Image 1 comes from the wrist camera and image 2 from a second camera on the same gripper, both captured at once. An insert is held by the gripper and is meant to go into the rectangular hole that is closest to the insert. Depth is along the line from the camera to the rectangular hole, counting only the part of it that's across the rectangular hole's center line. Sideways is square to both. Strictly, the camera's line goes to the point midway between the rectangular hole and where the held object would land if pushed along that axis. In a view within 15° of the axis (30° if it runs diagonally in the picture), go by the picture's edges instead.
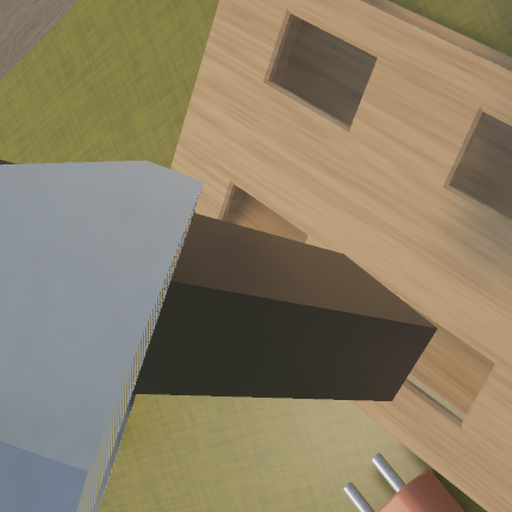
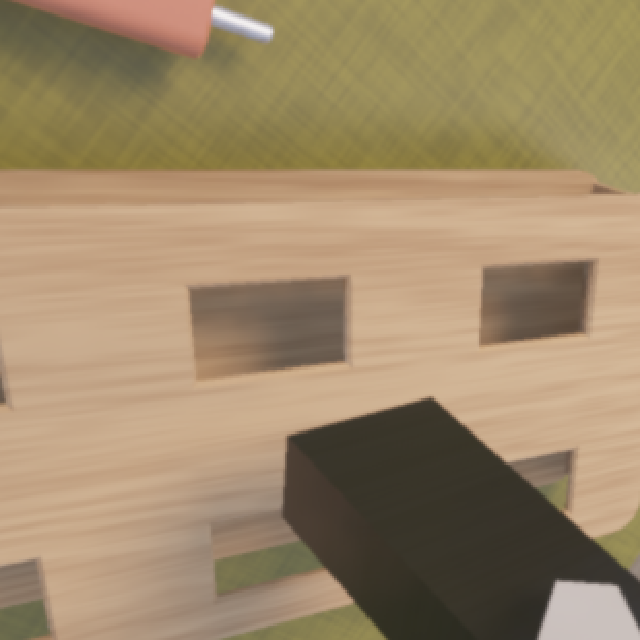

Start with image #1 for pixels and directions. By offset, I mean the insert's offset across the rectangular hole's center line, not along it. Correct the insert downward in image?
Yes
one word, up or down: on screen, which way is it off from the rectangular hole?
up
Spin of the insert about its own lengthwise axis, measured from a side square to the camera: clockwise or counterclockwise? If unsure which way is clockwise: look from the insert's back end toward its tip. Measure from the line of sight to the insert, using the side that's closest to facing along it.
clockwise
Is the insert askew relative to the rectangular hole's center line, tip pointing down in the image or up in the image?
down
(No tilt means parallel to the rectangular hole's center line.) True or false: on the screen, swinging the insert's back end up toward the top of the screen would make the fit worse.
True
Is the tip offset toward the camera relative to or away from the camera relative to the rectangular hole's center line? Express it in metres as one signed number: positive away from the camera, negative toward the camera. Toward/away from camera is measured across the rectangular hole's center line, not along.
-0.0100
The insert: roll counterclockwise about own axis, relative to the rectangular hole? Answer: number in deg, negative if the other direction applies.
0
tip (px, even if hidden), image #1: (369, 325)
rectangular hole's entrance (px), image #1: (427, 359)
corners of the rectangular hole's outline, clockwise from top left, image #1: (395, 296), (493, 364), (460, 424), (367, 355)
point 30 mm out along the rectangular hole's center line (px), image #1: (371, 385)
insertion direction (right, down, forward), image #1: [0.59, -0.15, 0.79]
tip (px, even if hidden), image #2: (356, 452)
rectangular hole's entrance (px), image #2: (274, 330)
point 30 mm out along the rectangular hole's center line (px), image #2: (321, 375)
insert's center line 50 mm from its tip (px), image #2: (504, 602)
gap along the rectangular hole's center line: 0.0345 m
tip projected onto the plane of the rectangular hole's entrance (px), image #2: (300, 394)
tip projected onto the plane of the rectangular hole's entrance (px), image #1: (435, 301)
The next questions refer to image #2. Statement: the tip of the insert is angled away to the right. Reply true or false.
false
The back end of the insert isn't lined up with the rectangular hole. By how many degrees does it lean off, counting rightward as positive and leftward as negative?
+9°
